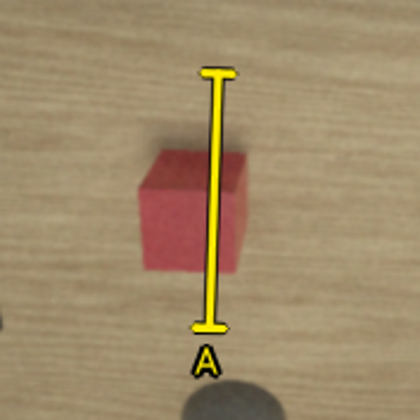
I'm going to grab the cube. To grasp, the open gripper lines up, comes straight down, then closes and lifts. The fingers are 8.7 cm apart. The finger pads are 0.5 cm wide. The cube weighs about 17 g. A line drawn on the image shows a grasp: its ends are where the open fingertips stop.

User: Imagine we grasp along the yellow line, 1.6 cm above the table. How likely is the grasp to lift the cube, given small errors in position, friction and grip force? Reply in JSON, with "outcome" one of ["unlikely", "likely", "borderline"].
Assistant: {"outcome": "likely"}
